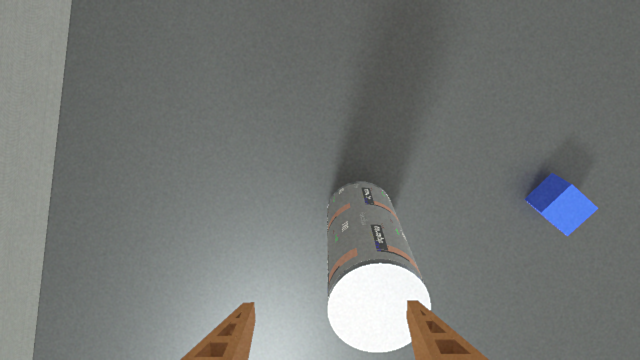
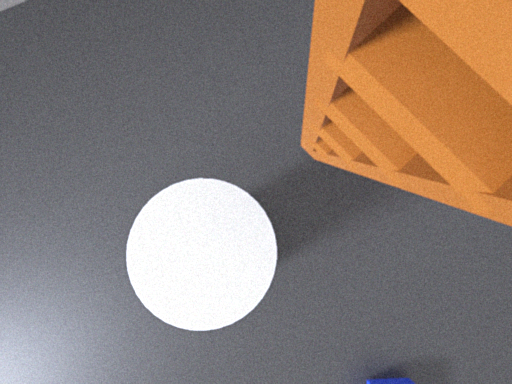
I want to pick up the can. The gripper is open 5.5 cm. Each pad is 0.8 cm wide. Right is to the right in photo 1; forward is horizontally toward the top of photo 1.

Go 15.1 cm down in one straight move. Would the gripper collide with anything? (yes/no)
yes
